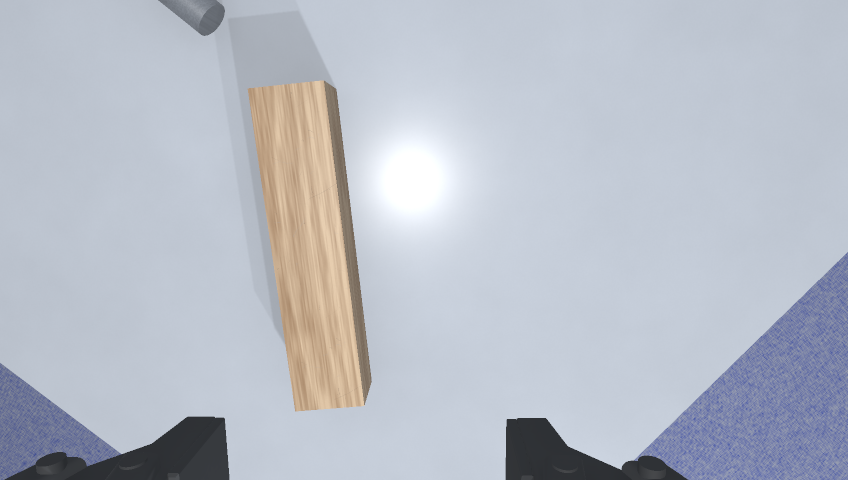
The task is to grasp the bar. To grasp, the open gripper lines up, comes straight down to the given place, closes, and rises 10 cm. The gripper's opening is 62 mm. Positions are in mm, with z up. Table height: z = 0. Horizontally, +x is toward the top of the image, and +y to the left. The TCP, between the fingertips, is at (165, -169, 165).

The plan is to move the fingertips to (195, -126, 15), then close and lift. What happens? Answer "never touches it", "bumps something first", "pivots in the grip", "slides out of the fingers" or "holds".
holds

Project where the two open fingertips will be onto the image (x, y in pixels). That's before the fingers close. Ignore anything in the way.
(263, 235) and (383, 234)

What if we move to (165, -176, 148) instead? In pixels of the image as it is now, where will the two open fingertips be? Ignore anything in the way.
(283, 427) and (524, 428)

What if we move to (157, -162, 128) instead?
(259, 416) and (466, 417)

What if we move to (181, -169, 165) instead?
(225, 401) and (507, 402)

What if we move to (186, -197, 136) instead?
(371, 334) and (599, 334)

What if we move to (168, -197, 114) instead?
(381, 366) and (575, 366)
